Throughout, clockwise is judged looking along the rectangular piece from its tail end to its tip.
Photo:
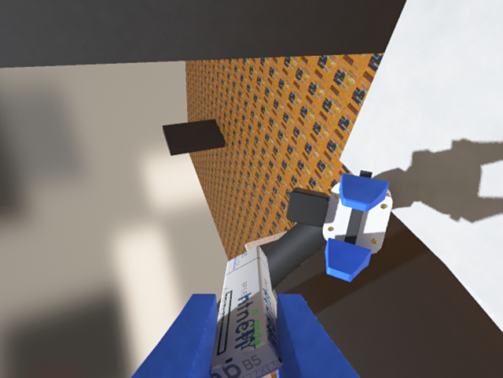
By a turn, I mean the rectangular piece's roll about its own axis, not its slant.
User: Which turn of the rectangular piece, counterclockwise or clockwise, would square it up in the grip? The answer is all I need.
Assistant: Clockwise
